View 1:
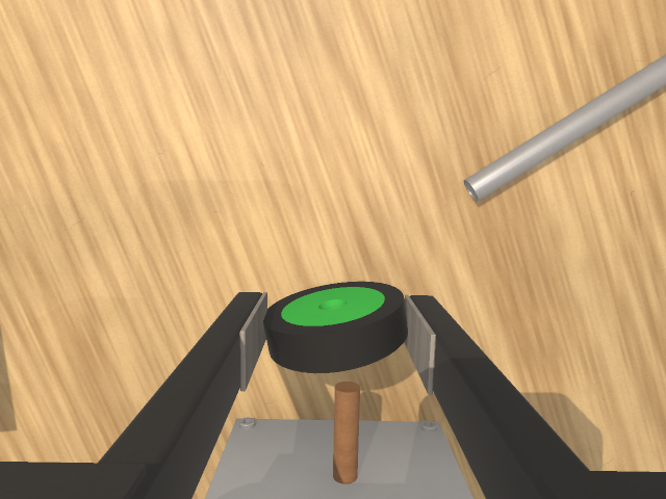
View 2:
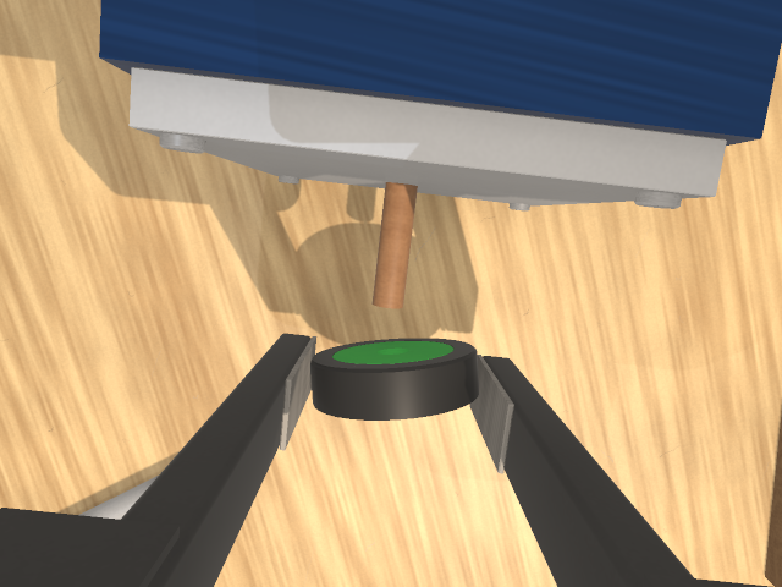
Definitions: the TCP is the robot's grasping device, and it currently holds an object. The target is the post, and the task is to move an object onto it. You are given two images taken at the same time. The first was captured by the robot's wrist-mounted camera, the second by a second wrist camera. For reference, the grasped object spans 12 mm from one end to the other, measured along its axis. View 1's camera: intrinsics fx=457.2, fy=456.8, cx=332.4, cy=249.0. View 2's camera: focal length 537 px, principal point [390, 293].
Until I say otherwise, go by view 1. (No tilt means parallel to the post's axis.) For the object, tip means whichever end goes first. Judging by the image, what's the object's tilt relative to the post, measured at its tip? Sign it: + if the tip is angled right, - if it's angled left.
10°

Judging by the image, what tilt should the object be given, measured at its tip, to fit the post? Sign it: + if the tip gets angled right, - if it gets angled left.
-10°
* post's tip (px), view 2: [387, 305]
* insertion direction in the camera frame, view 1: [-0.02, 0.99, 0.15]

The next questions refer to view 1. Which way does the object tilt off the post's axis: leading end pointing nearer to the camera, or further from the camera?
further

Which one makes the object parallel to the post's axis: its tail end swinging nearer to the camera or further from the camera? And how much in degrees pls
further, 5 degrees
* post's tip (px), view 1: [347, 386]
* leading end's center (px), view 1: [338, 339]
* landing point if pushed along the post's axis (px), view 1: [337, 378]
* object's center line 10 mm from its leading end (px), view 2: [395, 386]
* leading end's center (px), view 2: [393, 351]
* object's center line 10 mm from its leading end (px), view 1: [333, 311]
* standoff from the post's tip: 14 mm
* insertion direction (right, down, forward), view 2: [0.12, -0.98, -0.15]
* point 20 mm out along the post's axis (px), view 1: [349, 327]

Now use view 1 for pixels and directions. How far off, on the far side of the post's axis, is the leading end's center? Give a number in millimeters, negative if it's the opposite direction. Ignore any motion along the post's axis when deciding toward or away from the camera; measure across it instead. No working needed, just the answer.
6

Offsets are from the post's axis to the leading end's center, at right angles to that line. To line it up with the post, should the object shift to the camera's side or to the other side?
the camera's side
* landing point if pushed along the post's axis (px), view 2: [398, 302]

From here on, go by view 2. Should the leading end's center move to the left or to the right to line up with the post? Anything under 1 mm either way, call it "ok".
left
